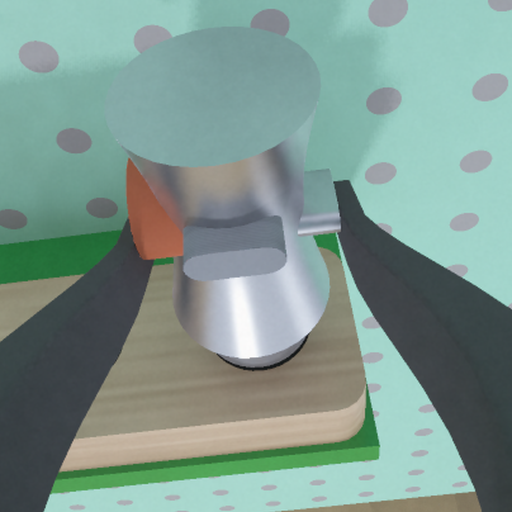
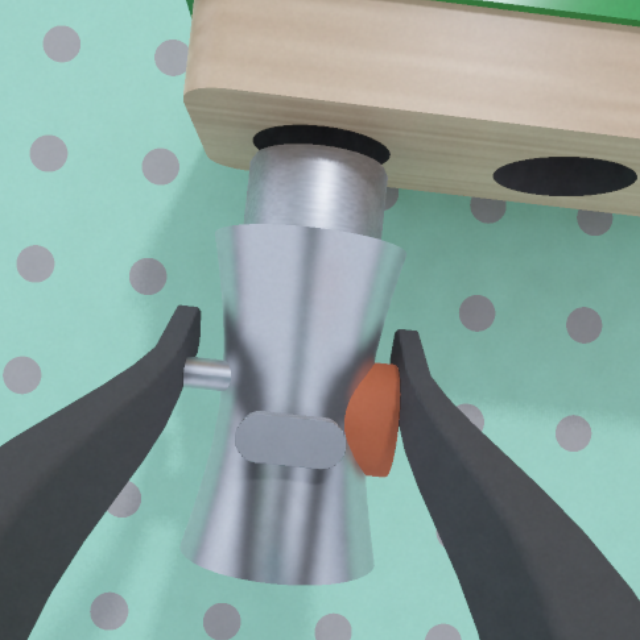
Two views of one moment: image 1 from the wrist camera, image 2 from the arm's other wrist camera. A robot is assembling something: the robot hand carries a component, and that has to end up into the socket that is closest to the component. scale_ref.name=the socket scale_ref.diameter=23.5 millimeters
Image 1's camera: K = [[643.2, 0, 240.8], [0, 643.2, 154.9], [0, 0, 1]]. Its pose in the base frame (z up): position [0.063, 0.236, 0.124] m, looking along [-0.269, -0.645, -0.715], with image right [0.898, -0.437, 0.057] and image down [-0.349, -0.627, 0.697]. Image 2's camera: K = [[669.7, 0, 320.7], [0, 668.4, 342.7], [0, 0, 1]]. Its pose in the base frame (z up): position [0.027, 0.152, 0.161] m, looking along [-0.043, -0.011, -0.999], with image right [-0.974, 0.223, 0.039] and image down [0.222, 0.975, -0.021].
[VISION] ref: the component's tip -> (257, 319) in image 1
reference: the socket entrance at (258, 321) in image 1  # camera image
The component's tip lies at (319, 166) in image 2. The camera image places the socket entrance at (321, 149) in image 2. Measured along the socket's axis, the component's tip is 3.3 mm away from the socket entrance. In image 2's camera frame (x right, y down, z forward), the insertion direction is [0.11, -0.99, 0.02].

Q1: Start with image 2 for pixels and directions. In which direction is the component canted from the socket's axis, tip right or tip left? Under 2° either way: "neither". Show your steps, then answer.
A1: Tip at (319, 166)
50 mm back along its center line: (287, 463)
If it were straight, that would be at (287, 463)
The difference has a component of 0.0 px left
At about 6.04 px/mm, that's 0.0 / 6.04 = 0.0 mm
Its tail end leans asin(0.0 / 50) = 0° that way
Answer: neither

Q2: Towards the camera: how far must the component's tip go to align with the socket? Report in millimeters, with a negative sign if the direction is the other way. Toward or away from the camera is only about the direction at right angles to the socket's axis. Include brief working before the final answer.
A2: Image 2: tip at (319, 166), socket at (321, 149)
Image 1: tip at (257, 319), socket at (258, 321)
Let g be the gap along the axis, d the offset away from image 2's camera, and s the offset to the right in image 2
s ≈ 0.0 mm
In image 2 it looks 2.7 mm out along the axis: 0.95 g + 0.3 d = 2.7
In image 1 it looks 0.4 mm out along the axis: 0.52 g + 0.85 d + 0.08 s = 0.4
Solving: g = 3.3 mm, d = -1.6 mm
Answer: -1.6
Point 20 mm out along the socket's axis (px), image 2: (308, 266)
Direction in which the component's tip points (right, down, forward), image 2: [0.11, -0.99, 0.03]
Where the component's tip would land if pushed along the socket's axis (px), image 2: (321, 146)
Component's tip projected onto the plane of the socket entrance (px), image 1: (258, 327)
